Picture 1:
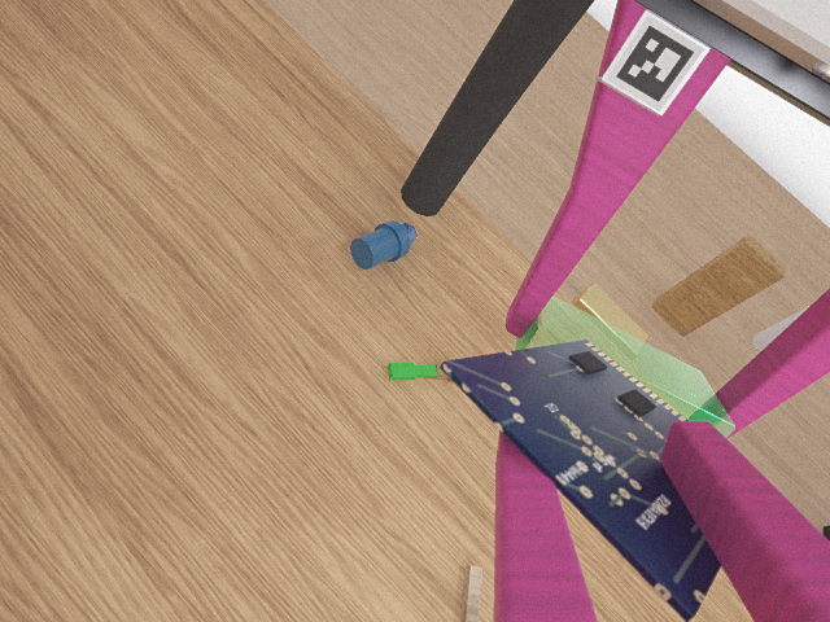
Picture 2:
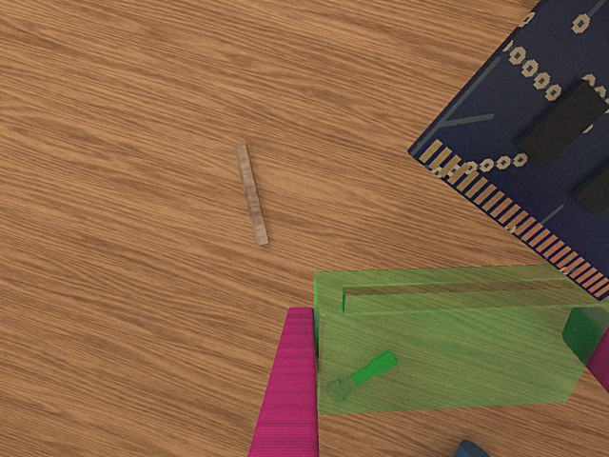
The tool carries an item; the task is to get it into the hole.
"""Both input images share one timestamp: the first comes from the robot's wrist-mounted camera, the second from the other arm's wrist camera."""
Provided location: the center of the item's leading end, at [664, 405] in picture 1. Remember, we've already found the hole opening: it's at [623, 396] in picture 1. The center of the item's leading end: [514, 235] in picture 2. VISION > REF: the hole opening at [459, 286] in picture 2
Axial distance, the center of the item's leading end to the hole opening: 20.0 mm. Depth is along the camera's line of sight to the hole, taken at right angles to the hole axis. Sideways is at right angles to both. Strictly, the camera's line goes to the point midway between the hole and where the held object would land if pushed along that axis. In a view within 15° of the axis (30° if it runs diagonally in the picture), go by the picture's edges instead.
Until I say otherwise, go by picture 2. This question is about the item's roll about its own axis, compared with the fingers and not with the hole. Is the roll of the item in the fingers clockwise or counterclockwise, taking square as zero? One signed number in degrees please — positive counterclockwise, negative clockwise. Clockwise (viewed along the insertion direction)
-34
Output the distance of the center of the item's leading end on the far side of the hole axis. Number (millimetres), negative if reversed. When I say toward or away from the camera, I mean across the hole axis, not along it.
-9.5
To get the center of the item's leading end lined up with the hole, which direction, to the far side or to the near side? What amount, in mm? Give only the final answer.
far side, 9.5 mm
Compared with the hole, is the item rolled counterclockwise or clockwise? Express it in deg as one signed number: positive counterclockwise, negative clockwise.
-1
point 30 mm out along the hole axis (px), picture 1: [645, 463]
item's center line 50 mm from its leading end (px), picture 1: [580, 451]
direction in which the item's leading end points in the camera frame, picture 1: [0.66, -0.02, 0.75]
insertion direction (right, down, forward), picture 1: [0.20, -0.39, 0.90]
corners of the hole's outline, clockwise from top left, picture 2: [343, 286], [566, 278], [575, 286], [345, 294]
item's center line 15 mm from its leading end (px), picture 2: [595, 167]
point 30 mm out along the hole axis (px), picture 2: [494, 155]
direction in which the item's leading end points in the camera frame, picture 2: [-0.59, 0.70, 0.41]
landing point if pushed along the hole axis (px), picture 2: [485, 323]
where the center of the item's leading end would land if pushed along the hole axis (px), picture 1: [647, 366]
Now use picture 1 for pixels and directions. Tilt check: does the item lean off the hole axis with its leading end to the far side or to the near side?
far side
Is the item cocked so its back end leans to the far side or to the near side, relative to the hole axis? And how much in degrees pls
near side, 30 degrees
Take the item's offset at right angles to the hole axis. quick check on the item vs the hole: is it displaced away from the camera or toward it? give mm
toward the camera, 7.4 mm
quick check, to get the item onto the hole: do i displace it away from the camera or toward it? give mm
away from the camera, 7.4 mm
